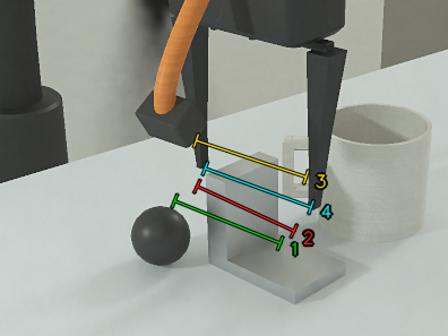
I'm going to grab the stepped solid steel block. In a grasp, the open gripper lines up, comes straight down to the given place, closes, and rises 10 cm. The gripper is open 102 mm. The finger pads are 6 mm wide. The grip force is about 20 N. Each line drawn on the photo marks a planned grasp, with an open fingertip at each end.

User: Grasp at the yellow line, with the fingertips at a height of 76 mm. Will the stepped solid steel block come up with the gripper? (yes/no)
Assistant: no
